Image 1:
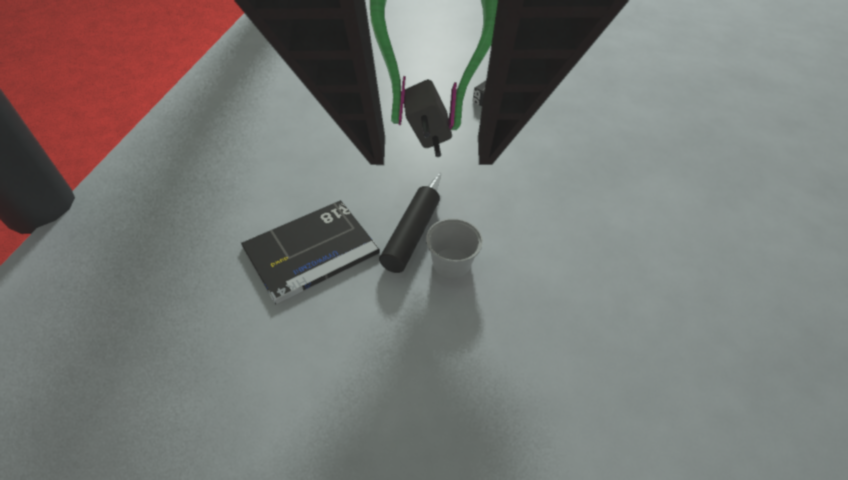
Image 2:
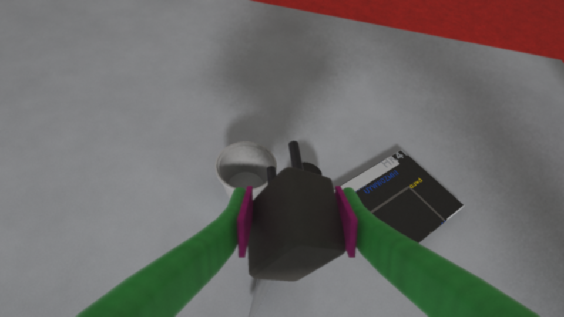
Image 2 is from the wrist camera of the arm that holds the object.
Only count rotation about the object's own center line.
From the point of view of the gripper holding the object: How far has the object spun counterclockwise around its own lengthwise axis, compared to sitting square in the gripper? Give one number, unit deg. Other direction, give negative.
-31

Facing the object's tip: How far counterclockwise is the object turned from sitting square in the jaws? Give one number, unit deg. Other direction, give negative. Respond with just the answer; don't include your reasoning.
31

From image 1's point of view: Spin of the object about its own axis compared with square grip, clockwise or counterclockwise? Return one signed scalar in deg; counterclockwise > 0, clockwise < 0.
31

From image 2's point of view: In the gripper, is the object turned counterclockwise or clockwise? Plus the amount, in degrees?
Clockwise, 31 degrees
